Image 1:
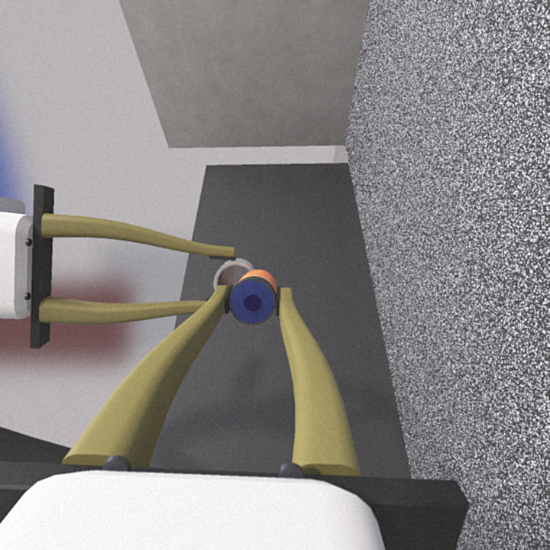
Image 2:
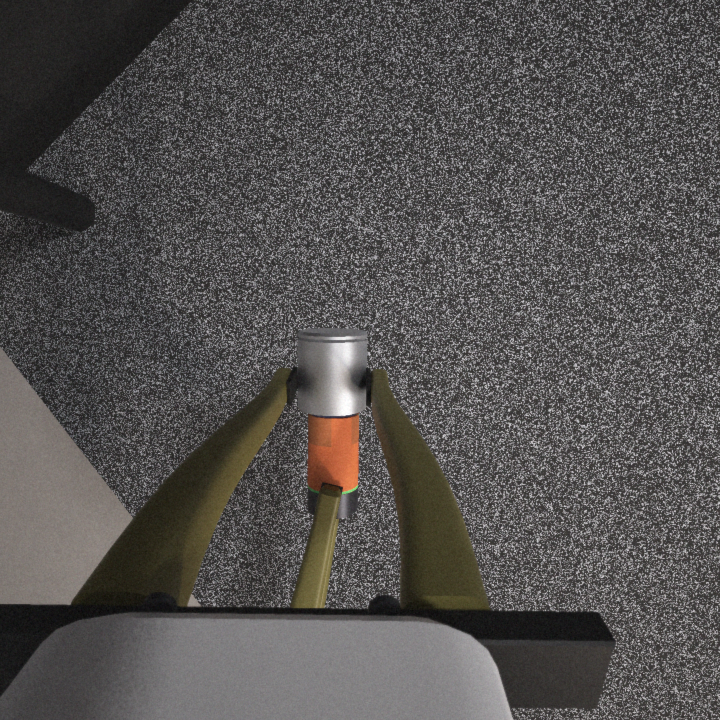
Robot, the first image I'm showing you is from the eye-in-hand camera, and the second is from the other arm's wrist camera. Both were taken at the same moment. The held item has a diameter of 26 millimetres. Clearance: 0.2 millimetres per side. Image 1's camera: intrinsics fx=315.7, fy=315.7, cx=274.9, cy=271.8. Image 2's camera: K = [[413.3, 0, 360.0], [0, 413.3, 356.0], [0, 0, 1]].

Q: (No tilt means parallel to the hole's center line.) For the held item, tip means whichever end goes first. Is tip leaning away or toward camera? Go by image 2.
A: away
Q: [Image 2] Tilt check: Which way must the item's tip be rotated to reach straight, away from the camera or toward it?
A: The tip must be rotated 4.6° toward the camera.
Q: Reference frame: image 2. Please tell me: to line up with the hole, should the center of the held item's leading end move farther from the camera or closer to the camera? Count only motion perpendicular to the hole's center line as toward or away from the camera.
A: Closer
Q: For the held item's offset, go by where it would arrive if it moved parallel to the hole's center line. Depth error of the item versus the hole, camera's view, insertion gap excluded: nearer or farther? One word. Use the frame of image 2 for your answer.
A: farther
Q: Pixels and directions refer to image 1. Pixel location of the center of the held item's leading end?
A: (258, 287)
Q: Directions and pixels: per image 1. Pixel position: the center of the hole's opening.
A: (235, 283)
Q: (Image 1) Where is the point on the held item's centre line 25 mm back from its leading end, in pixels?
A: (255, 294)
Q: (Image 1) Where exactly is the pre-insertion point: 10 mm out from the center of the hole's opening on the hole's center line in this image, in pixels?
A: (235, 285)
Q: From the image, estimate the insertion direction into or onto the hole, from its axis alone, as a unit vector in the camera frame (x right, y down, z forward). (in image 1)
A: [-0.07, -0.11, 0.99]
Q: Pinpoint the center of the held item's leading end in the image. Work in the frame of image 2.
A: (333, 412)
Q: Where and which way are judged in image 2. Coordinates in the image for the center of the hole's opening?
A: (332, 406)
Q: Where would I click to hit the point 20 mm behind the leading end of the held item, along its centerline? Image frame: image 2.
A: (333, 451)
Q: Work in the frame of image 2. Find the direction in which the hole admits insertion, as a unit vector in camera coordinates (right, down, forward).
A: [0.01, -0.99, -0.15]
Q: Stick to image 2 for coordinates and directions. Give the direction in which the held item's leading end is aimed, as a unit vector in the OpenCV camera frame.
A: [0.01, -1.00, -0.07]
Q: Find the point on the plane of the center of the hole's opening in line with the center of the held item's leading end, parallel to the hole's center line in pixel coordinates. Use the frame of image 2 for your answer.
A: (333, 397)
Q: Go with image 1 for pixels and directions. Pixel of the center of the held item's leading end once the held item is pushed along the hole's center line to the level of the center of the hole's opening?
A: (257, 286)
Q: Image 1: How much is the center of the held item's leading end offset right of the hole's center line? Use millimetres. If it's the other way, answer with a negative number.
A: +15.9
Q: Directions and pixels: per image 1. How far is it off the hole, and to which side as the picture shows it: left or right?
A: 15.9 mm to the right
